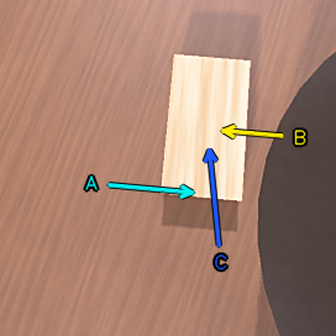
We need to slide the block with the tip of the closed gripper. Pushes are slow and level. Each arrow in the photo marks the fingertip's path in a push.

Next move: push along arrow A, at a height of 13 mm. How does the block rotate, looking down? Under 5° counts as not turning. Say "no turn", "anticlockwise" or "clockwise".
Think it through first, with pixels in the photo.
The push goes from [109, 185] to [191, 192].
In the photo, it goes mostly right.
The center of mass is at [206, 127].
The push's line passes below the center of mass.
Pushing right, below the center of mass, turns it counterclockwise.
Answer: anticlockwise
